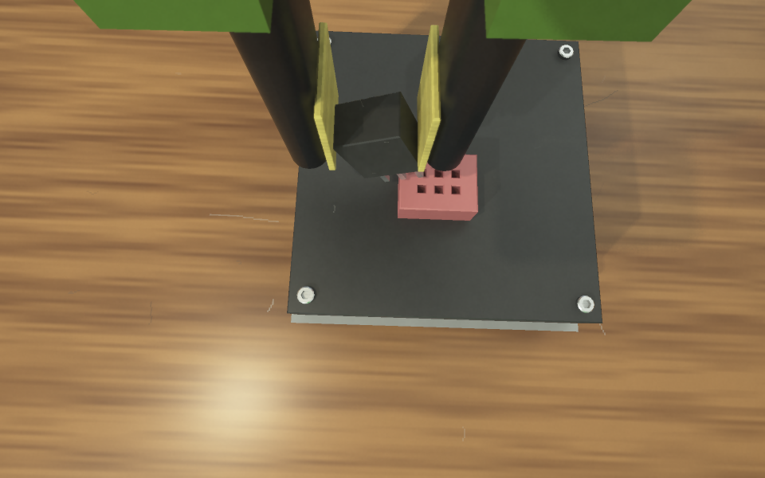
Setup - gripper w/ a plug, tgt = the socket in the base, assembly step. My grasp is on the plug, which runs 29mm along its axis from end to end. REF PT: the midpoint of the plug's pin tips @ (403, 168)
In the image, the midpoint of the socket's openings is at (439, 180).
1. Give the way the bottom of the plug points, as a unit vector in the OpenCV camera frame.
[0.35, 0.22, 0.91]
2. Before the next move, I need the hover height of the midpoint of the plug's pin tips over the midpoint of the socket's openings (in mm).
2.3 mm
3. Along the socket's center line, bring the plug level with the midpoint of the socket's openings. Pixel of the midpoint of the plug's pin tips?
(403, 171)
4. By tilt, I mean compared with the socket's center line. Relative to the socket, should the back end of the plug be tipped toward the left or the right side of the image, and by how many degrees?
Toward the right side, 21 degrees
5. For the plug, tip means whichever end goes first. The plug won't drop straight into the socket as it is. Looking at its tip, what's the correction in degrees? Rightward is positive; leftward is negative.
-21°
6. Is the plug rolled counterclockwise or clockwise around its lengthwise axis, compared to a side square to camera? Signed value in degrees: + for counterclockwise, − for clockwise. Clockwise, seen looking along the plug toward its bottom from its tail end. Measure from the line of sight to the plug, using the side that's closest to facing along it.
-35
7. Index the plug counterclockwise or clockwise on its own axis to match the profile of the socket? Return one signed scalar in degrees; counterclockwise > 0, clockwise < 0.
-1
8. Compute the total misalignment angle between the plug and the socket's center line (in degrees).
21°
